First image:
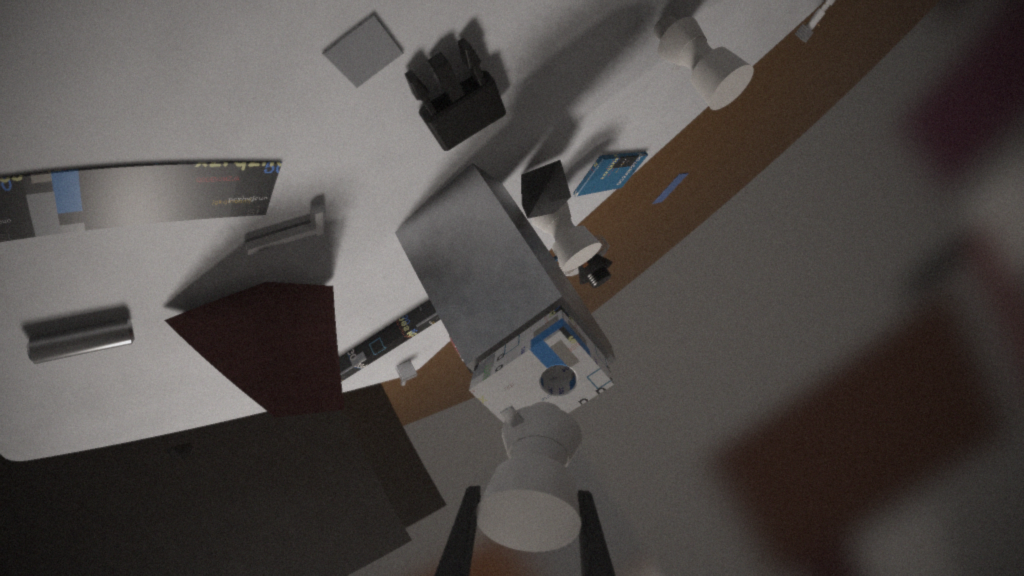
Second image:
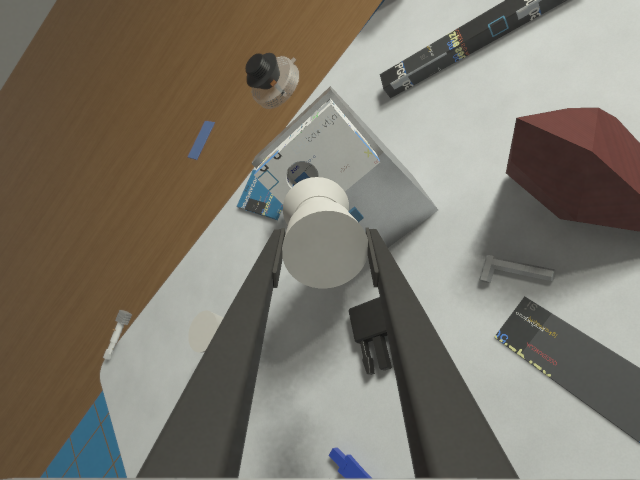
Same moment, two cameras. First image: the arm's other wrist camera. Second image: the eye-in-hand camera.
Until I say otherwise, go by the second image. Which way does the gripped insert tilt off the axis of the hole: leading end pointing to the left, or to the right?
Left
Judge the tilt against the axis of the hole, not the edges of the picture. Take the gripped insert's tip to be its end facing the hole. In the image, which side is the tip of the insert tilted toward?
Left
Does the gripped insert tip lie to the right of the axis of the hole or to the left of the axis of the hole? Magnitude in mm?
5.9 mm right
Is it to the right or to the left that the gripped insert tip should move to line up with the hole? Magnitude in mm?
5.9 mm left
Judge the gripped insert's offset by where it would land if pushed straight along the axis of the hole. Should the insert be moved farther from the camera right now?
No
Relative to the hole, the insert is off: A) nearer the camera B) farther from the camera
B
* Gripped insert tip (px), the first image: (544, 416)
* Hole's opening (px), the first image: (558, 380)
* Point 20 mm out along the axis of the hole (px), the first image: (560, 412)
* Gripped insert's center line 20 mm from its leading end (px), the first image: (538, 457)
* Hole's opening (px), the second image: (302, 177)
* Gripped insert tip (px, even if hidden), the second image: (314, 199)
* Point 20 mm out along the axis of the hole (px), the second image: (300, 192)
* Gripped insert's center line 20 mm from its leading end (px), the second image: (318, 219)
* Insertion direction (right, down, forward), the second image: [0.01, -0.44, 0.90]
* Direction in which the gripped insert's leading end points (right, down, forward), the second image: [-0.09, -0.44, 0.89]
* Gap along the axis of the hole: 24.5 mm
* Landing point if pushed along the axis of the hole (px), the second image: (315, 180)
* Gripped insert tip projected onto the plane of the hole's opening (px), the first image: (543, 376)
